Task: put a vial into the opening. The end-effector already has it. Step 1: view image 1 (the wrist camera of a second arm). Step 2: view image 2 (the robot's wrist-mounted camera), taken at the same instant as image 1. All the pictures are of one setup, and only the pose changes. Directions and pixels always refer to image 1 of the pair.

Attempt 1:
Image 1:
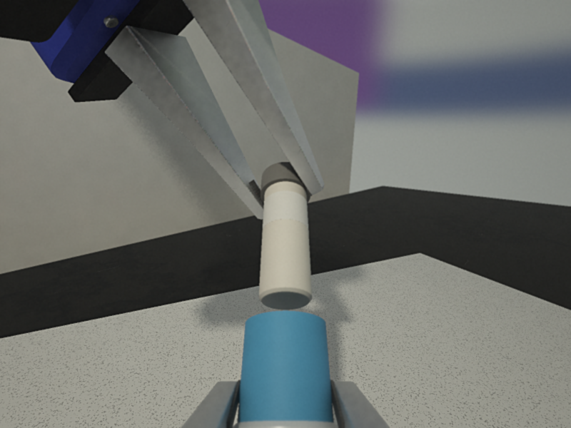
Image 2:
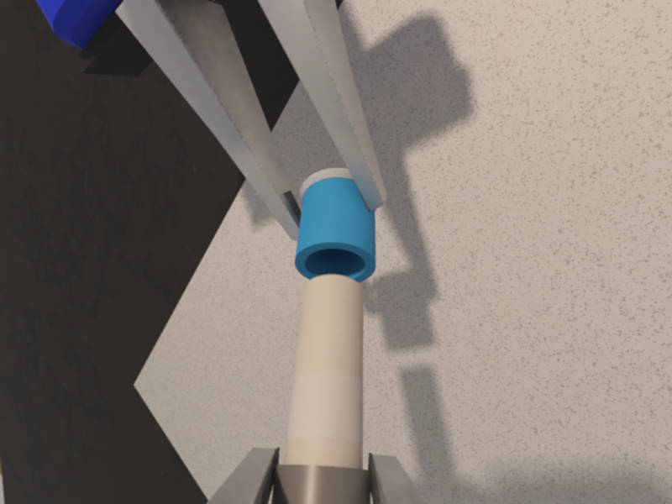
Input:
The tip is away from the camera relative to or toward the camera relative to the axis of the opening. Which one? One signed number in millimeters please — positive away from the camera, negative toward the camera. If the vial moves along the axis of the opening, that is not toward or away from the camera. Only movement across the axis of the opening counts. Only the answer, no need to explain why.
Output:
0.0
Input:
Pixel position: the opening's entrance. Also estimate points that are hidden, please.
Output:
x=285, y=325

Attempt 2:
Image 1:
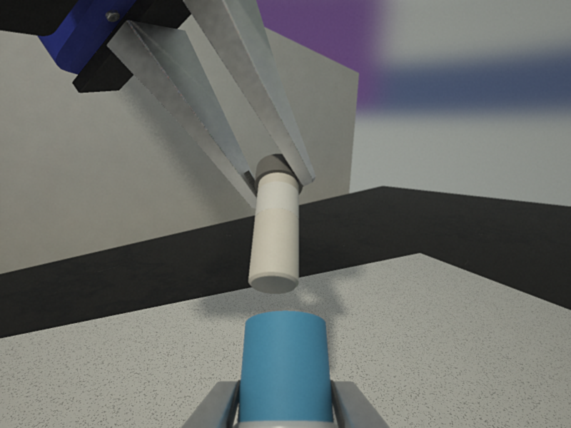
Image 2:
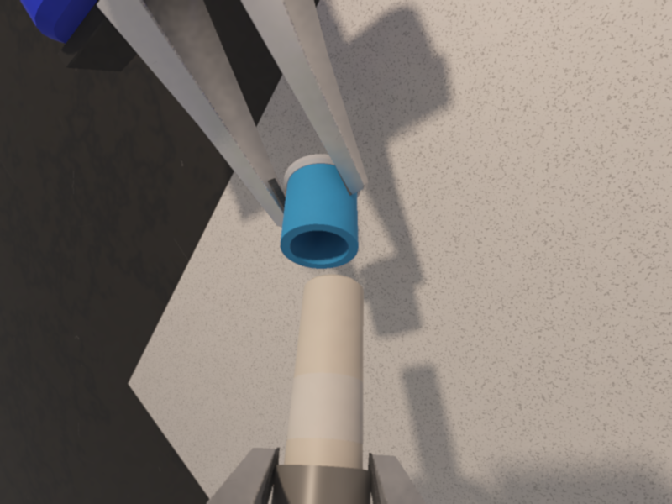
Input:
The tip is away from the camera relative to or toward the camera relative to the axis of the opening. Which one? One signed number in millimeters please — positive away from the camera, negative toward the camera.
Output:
2.8
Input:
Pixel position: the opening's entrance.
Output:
x=285, y=325

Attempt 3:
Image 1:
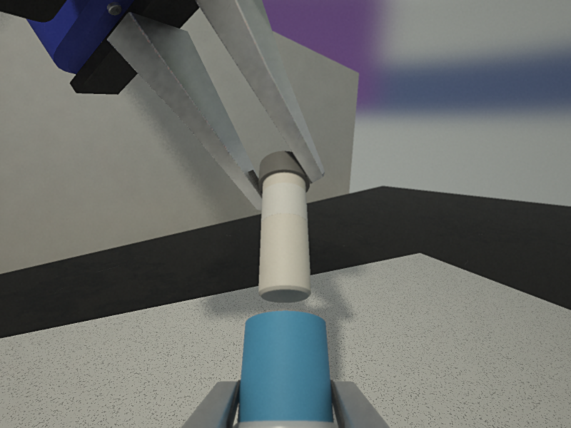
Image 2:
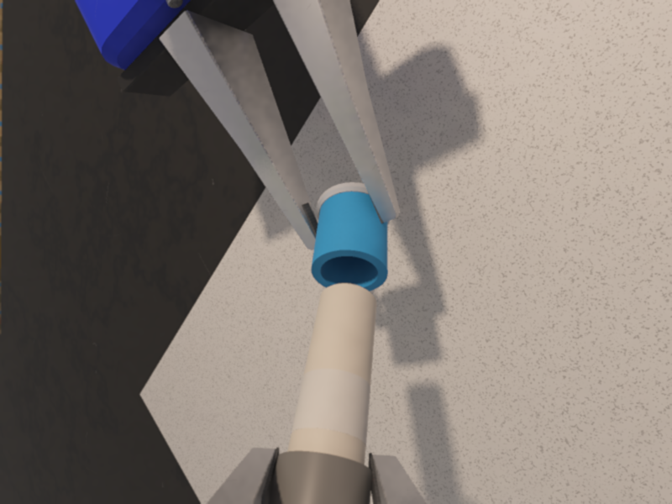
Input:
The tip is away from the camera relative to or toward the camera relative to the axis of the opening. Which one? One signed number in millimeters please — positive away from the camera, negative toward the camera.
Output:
0.4
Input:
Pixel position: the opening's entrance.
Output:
x=285, y=325

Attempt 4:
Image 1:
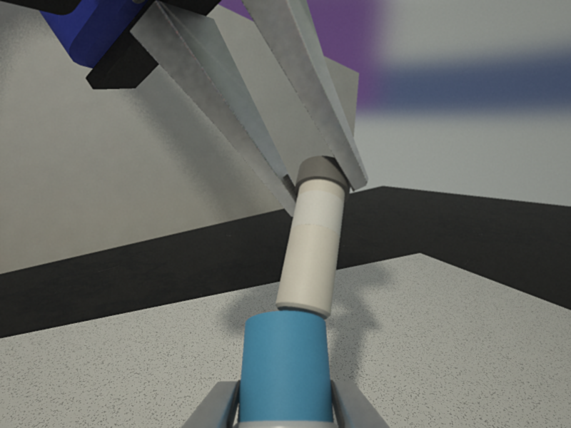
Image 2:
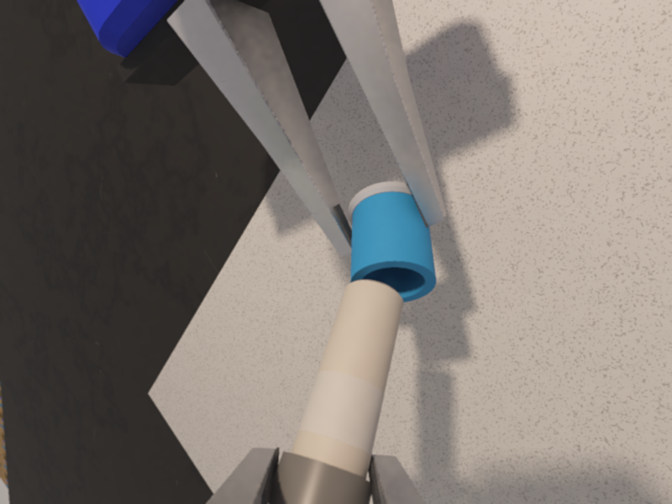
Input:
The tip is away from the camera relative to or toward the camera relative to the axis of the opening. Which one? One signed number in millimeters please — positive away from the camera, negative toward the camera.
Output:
-1.7
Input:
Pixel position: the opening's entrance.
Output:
x=285, y=325

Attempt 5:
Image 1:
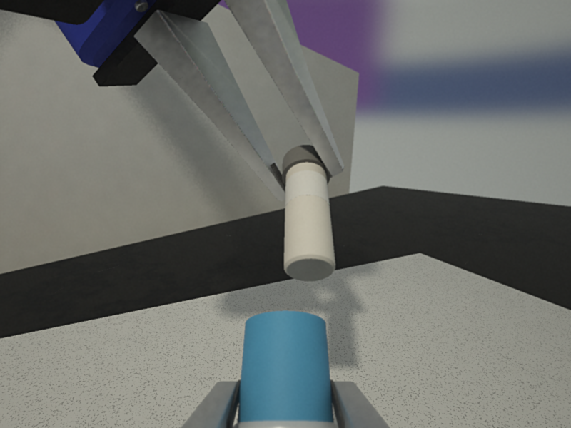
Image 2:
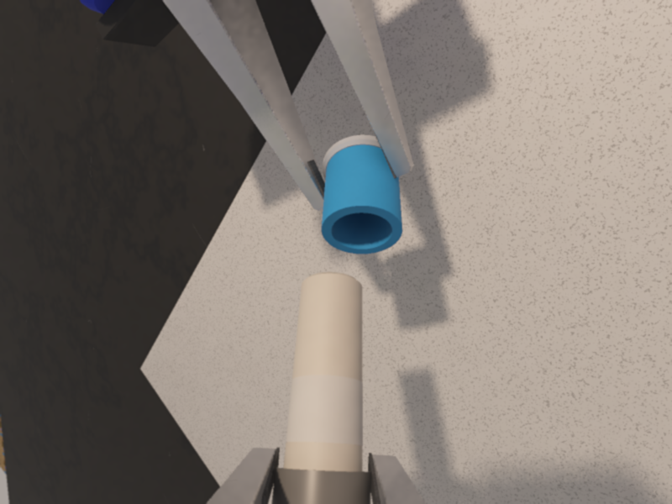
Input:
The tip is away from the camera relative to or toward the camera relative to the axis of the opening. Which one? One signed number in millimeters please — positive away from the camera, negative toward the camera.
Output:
-2.4
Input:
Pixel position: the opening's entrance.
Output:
x=285, y=325
